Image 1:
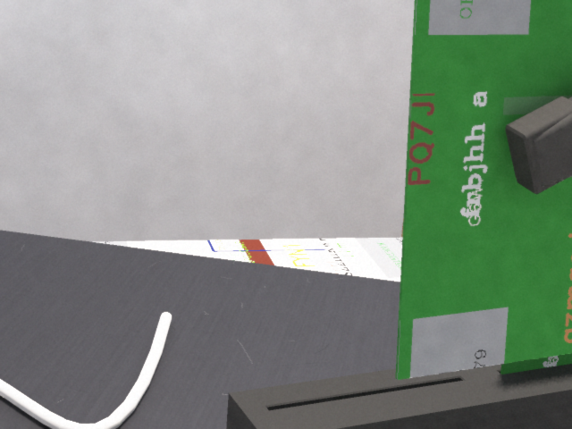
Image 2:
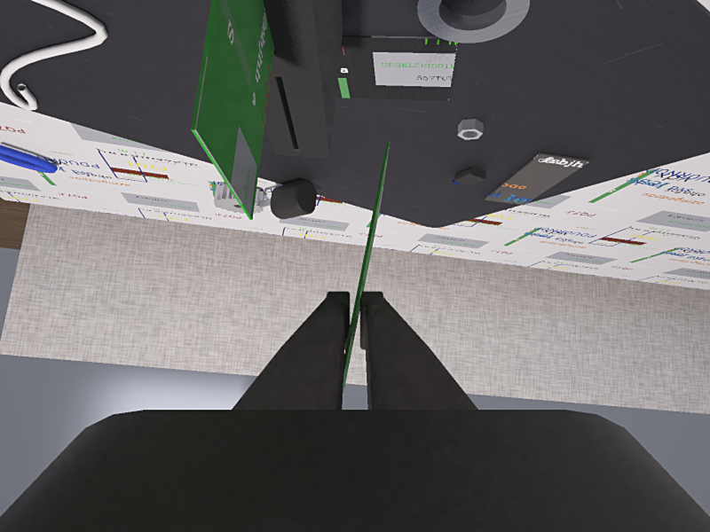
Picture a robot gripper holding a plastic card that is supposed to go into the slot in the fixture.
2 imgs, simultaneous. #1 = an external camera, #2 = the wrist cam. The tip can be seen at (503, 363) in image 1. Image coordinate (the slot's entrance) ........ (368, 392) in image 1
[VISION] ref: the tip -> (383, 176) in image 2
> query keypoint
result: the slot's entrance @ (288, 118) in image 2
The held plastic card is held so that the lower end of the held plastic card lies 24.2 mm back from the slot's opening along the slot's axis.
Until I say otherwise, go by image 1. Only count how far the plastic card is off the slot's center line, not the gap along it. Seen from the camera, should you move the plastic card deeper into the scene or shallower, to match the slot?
Deeper
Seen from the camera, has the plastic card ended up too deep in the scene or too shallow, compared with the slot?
Too shallow
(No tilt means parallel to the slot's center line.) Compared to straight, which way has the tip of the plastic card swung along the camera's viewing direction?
Toward the camera
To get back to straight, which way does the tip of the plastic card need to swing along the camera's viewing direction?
Away from the camera
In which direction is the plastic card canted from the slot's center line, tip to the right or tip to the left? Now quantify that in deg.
right, 4°
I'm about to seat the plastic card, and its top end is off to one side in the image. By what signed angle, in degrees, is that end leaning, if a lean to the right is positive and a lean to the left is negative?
-4°
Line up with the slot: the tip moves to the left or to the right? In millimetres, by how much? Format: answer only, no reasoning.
left, 30.0 mm
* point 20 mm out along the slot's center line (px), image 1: (376, 319)
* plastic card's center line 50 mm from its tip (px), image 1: (520, 136)
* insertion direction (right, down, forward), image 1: [-0.07, 0.94, 0.32]
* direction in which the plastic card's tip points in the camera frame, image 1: [-0.03, 0.97, 0.22]
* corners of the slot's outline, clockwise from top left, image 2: (275, 77), (281, 78), (298, 149), (294, 149)
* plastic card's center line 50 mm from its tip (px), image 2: (354, 321)
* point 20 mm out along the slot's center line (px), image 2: (282, 169)
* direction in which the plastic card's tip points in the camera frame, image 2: [0.19, -0.96, 0.21]
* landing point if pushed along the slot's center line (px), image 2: (388, 110)
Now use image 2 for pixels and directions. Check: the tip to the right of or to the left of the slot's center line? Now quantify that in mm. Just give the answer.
right, 35.3 mm
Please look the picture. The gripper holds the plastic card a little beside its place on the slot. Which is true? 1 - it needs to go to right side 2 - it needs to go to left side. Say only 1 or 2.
2
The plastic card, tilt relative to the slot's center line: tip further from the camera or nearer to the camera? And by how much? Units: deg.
nearer, 1°
